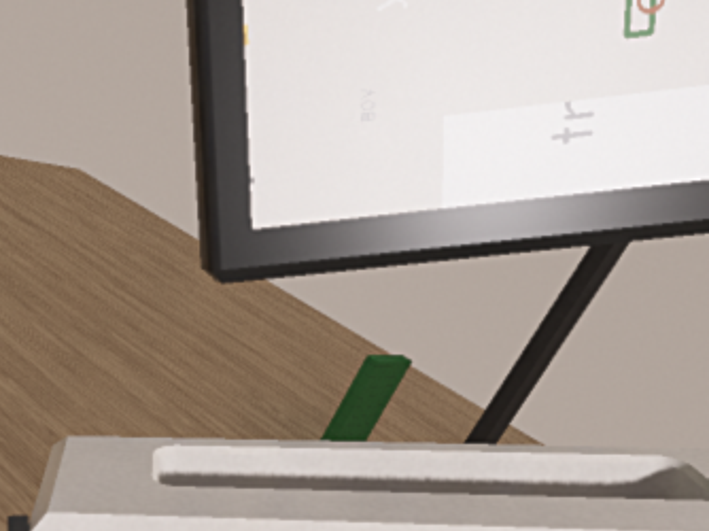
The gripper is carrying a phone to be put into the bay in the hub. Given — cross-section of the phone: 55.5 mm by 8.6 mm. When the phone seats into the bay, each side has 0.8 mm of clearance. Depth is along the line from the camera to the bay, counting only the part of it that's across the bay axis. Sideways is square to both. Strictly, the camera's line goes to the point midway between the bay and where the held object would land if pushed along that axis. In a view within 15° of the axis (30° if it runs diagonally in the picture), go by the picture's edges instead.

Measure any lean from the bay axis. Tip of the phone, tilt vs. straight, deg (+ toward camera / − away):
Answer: 7.2°
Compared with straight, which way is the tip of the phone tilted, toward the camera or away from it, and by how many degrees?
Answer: Toward the camera, 7.2°
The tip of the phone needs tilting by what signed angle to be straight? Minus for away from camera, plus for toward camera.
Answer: -7.2°
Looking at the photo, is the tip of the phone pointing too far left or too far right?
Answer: It's pointing too far right.
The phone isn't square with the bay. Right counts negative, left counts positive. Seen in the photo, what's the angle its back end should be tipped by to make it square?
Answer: -7.9°
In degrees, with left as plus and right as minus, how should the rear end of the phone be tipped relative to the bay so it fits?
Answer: -7.9°
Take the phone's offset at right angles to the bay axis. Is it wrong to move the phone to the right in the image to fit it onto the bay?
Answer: Yes
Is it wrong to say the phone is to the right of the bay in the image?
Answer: No
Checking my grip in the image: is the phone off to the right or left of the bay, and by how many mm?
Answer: Right, 3 mm
